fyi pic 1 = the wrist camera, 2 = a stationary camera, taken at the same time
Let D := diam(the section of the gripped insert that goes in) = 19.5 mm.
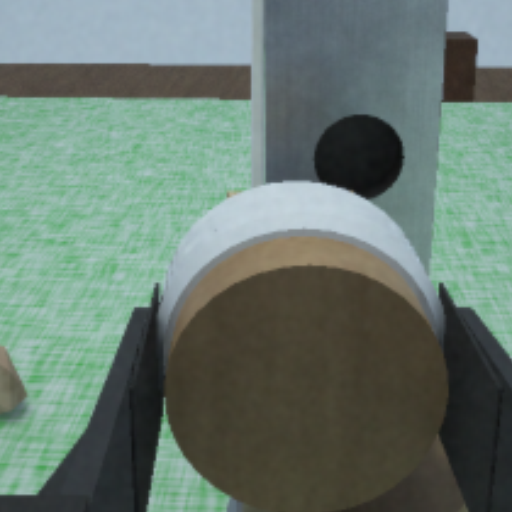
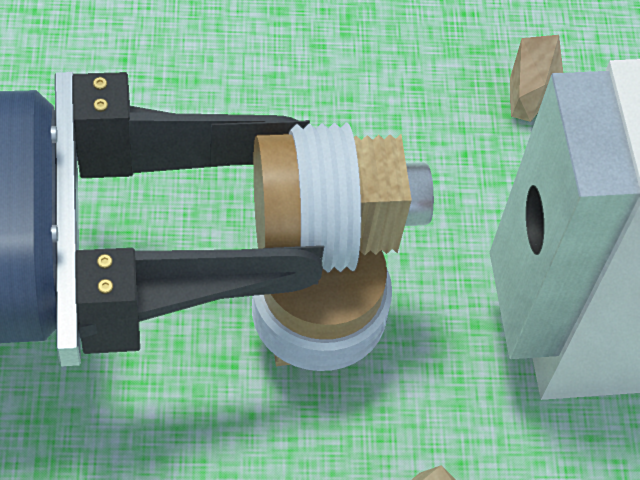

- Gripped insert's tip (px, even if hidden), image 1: (286, 252)
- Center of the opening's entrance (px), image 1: (358, 158)
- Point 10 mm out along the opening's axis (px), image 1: (365, 171)
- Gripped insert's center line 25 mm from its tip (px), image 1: (294, 308)
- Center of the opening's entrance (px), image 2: (534, 220)
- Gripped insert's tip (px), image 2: (427, 193)
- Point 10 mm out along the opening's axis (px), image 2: (501, 221)
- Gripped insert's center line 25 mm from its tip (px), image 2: (347, 197)
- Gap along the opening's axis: 0.028 m
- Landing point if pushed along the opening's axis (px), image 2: (516, 188)
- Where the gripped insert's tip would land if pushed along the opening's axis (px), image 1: (280, 205)

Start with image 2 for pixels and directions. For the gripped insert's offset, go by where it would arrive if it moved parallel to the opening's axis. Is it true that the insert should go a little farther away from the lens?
No

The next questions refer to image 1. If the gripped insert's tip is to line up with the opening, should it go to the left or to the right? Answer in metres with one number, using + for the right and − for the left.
0.021
